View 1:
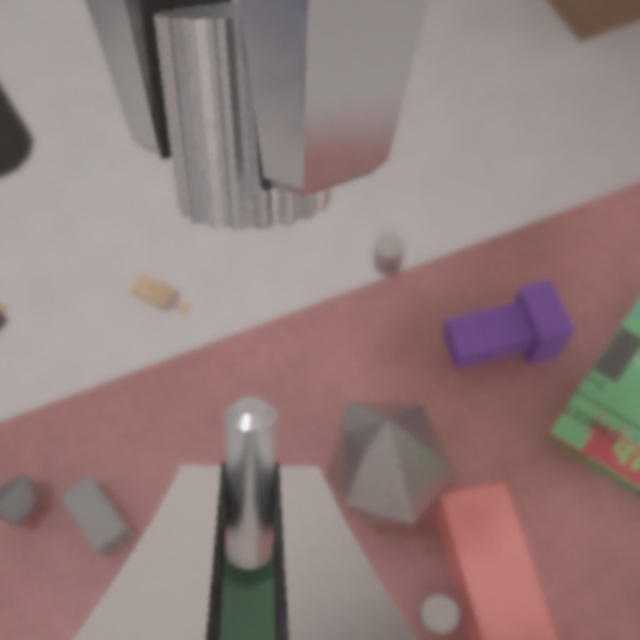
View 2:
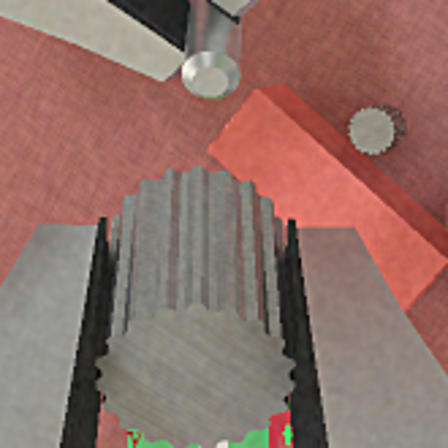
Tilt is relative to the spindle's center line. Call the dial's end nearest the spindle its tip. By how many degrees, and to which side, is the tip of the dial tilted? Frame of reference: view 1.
4° to the right
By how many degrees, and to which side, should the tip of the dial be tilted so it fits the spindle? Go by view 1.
4° to the left
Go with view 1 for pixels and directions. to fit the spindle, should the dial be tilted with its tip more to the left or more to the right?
left
